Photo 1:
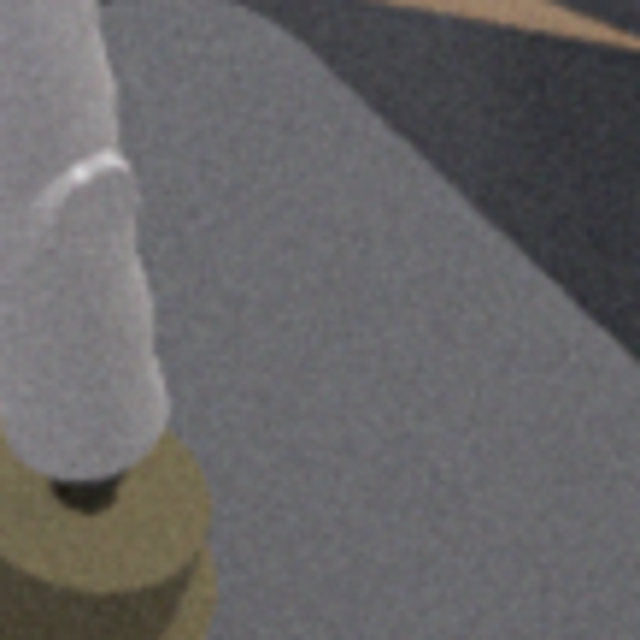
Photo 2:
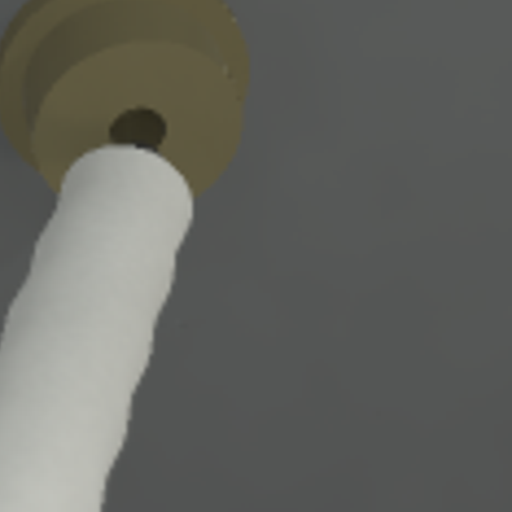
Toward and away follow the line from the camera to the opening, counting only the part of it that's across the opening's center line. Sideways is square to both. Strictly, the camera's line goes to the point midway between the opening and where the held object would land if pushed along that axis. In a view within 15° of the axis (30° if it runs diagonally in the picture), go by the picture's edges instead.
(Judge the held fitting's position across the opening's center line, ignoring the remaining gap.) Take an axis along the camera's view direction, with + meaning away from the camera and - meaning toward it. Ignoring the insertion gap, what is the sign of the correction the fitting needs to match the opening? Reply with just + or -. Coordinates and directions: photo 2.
-
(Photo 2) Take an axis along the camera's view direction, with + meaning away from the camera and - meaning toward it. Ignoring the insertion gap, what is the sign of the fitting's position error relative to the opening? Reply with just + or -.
+
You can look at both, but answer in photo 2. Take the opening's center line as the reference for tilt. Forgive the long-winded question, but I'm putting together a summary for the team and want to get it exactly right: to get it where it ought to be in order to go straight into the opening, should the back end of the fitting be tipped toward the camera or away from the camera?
Away
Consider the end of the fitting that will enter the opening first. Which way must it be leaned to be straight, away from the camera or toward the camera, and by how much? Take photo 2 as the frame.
Toward the camera, 8°
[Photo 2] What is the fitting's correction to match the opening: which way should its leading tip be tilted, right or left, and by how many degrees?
Left, 18 degrees
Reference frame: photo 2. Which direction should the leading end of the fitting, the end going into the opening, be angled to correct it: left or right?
left
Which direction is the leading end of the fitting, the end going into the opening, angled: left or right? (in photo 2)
right
